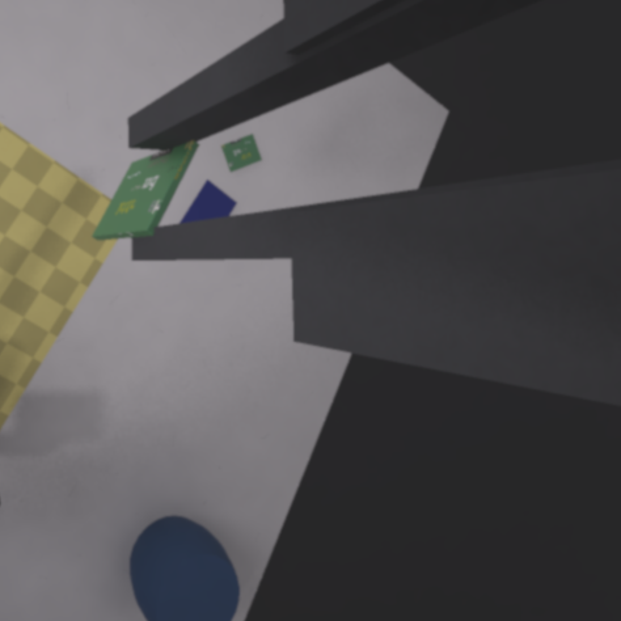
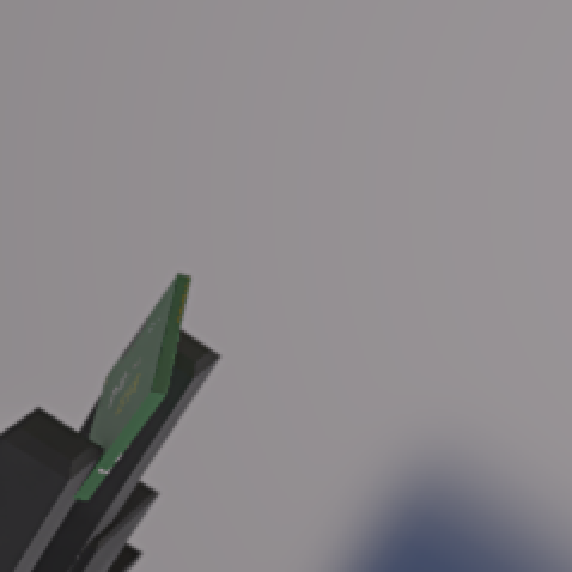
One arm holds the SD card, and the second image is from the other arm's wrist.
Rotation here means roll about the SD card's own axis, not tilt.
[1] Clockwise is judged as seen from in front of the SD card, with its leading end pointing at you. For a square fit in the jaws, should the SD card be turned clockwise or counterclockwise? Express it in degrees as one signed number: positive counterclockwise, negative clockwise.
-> -31.4

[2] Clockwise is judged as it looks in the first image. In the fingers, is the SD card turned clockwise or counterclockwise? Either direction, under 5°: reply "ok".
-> Clockwise

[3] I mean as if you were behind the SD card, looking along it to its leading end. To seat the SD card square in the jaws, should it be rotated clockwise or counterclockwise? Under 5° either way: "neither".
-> Counterclockwise

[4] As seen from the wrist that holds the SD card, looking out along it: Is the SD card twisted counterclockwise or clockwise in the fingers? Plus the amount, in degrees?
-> Clockwise, 31.4°
